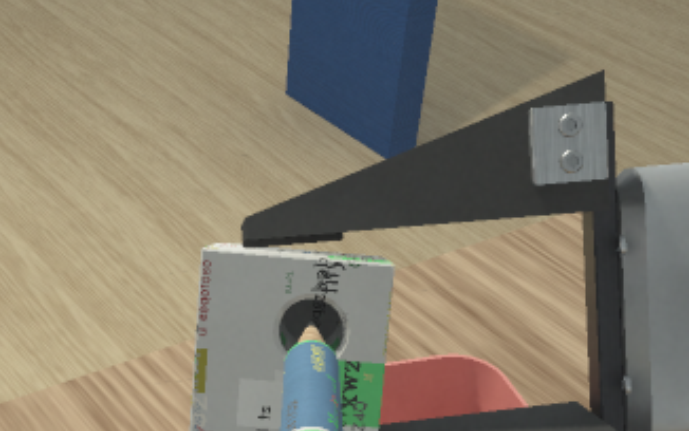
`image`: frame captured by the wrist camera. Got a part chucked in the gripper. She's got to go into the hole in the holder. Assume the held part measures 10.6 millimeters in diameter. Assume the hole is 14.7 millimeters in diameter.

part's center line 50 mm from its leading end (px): (311, 417)
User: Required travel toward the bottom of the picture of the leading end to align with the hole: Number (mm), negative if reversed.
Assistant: 2.7
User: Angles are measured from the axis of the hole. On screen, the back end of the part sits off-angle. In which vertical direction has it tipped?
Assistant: Down
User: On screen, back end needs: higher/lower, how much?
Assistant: Higher, 13°
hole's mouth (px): (311, 331)
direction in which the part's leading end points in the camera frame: [0.00, -0.40, 0.92]
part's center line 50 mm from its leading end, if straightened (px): (311, 353)
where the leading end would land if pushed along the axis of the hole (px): (311, 319)
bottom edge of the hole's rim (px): (311, 363)
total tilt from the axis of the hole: 13°
